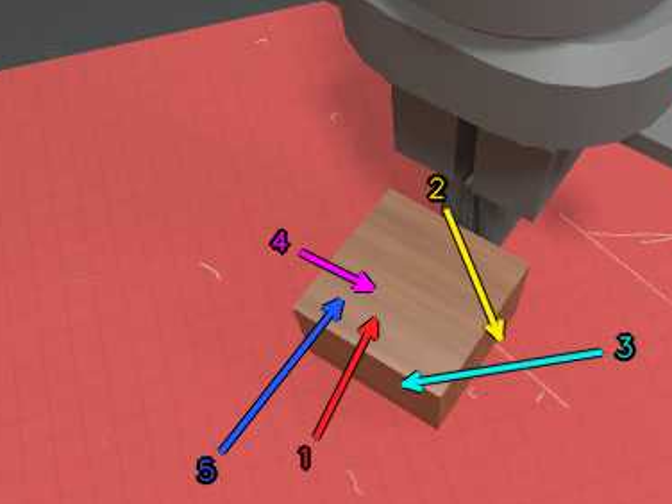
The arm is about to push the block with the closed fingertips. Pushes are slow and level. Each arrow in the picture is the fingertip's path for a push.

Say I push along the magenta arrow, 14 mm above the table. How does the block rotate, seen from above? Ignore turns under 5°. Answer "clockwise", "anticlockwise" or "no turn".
no turn
